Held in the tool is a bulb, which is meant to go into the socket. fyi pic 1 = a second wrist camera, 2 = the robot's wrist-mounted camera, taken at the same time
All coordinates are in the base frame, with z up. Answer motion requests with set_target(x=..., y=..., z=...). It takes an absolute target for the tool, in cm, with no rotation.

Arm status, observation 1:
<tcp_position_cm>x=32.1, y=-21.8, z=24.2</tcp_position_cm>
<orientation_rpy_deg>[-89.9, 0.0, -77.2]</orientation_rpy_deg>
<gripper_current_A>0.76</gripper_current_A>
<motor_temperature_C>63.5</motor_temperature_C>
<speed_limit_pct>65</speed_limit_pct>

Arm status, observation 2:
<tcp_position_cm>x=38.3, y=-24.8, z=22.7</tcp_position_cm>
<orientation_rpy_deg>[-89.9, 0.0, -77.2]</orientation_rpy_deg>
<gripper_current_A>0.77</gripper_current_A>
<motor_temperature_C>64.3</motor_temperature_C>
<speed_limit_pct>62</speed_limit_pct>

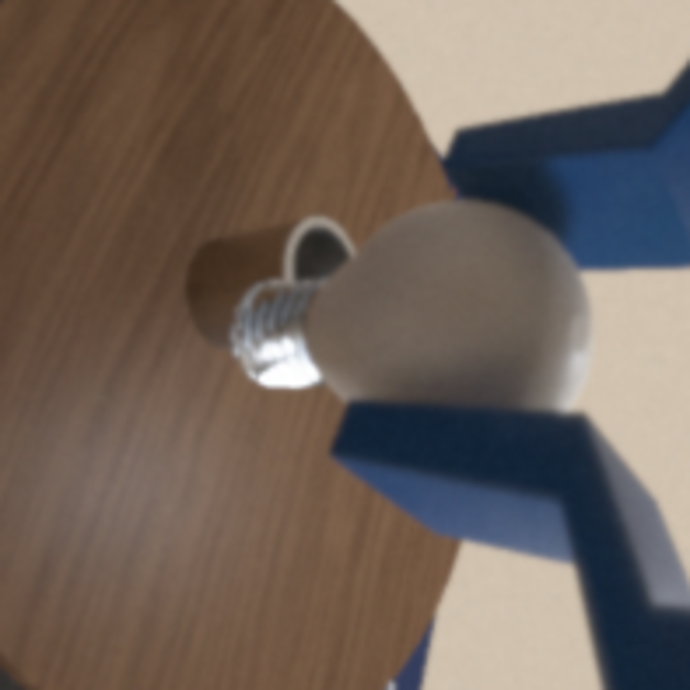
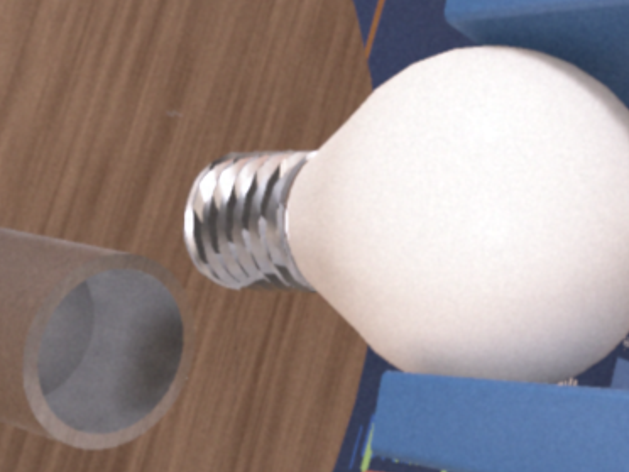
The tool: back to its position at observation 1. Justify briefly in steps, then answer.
Now at x=38.3, y=-24.8, z=22.7
Move by x=-6.2, y=3.0, z=1.5
x: 38.3 - 6.2 = 32.1
y: -24.8 + 3.0 = -21.8
z: 22.7 + 1.5 = 24.2
Final answer: set_target(x=32.1, y=-21.8, z=24.2)
